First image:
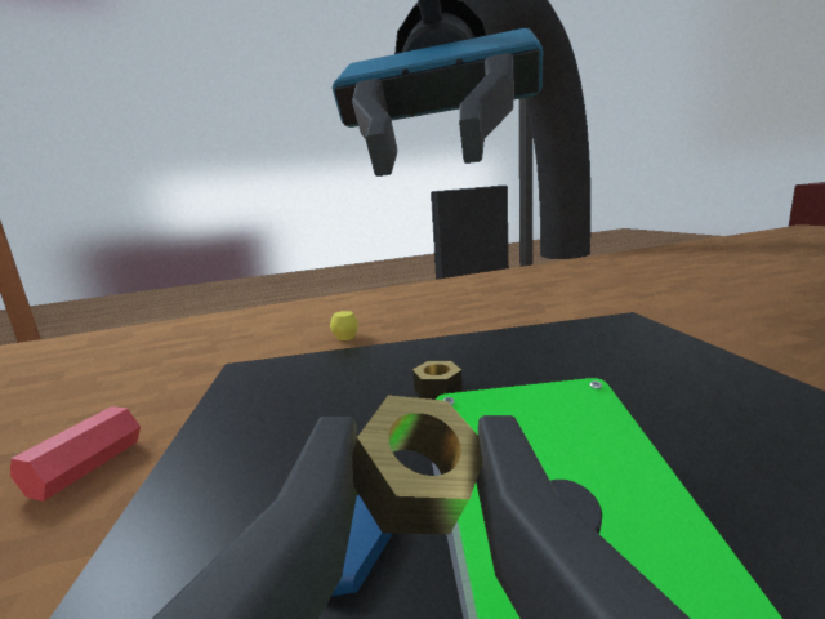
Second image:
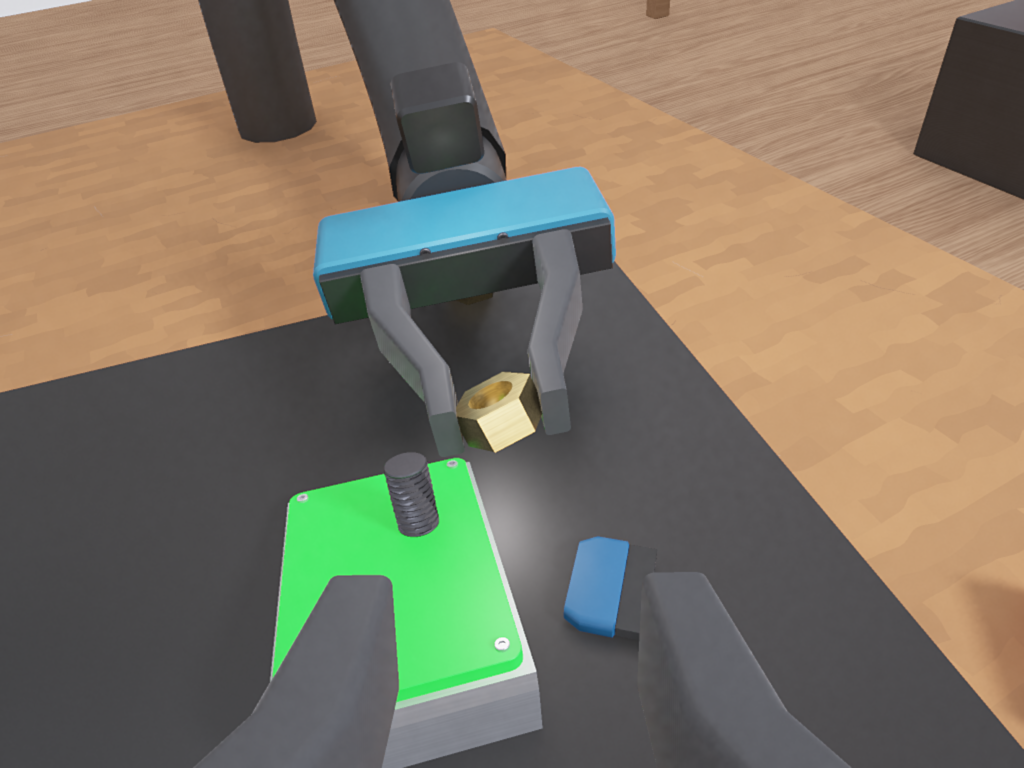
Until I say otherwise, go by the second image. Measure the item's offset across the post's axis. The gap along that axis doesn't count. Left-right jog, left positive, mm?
37 mm

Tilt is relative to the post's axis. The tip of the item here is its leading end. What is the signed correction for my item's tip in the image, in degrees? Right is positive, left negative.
-17°

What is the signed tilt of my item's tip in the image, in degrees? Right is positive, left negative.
17°

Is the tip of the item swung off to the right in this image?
Yes.

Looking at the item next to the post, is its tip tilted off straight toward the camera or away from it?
Its tip is tilted off toward the camera.

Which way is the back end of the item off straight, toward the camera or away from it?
Away from the camera, by 4°.
